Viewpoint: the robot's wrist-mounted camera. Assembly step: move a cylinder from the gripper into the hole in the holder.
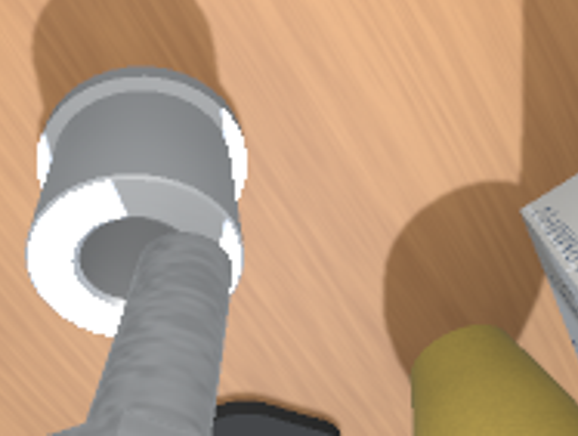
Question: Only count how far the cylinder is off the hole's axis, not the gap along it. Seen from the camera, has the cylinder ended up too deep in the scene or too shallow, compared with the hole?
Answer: Too shallow

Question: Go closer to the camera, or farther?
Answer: Farther.

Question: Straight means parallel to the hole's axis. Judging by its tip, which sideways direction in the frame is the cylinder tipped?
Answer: Right

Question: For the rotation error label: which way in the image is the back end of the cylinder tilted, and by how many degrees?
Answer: Left, 7°

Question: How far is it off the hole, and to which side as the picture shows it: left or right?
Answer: 5 mm to the right
